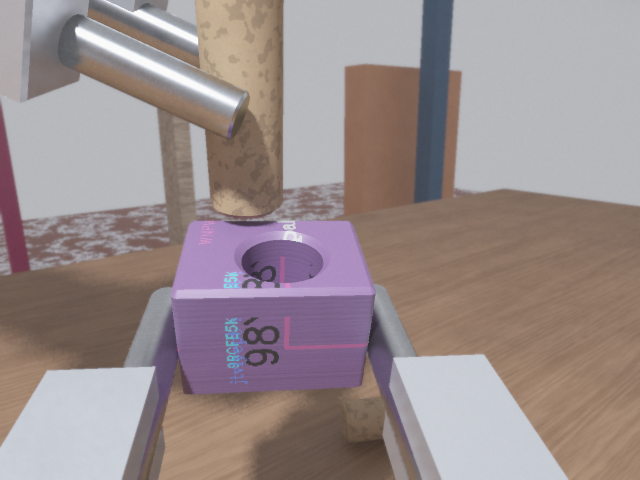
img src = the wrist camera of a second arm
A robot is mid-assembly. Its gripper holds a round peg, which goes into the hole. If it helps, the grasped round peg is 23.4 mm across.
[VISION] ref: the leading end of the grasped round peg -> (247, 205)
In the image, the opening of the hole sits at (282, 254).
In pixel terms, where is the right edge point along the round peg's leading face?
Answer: (276, 205)

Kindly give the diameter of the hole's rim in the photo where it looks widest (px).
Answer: 82

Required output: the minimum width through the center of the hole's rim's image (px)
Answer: 44

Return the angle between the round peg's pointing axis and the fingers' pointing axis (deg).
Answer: 70

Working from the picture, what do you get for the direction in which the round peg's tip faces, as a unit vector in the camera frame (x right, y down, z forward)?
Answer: [-0.04, 0.87, 0.49]

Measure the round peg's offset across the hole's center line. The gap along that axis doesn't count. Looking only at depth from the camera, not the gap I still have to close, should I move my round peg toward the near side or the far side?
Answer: Toward the near side.

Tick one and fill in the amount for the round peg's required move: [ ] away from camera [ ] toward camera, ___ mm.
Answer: Toward camera, 26.1 mm

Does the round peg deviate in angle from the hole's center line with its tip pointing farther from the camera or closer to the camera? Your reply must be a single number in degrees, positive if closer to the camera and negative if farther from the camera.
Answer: 1

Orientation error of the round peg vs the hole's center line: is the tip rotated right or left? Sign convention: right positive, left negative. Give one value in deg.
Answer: 1

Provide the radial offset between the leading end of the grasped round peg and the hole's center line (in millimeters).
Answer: 28.2
